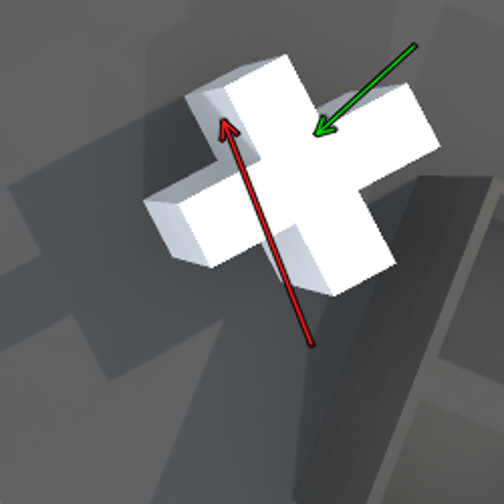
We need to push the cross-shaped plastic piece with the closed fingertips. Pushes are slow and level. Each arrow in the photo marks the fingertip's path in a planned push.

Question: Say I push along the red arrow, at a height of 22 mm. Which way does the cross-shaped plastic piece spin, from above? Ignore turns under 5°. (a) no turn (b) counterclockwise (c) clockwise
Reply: c
